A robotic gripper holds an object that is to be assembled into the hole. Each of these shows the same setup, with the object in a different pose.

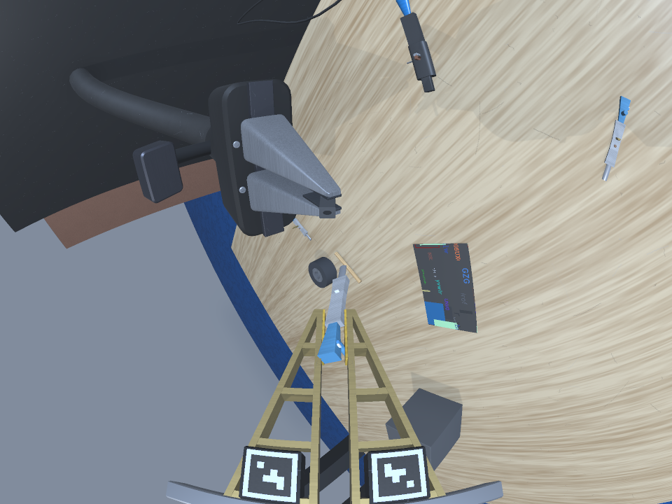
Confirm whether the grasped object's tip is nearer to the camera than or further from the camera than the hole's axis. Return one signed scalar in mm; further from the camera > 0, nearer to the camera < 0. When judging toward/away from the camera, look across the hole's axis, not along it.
27.6
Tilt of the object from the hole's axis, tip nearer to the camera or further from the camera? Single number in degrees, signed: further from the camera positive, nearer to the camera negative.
1
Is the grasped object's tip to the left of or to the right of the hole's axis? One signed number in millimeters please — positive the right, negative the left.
7.1
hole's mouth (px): (327, 212)
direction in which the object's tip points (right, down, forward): [0.11, -0.54, 0.84]

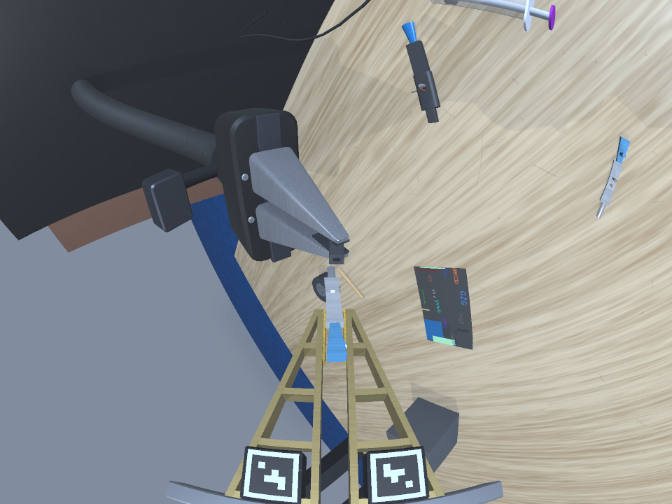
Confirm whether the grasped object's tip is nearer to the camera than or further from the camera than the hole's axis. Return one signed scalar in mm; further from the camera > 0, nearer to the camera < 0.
4.6
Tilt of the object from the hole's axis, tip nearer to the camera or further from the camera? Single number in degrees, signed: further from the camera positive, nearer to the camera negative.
2
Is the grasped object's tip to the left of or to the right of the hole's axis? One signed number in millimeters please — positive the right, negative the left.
-2.7
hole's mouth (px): (336, 259)
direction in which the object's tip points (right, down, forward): [-0.05, -0.52, 0.85]
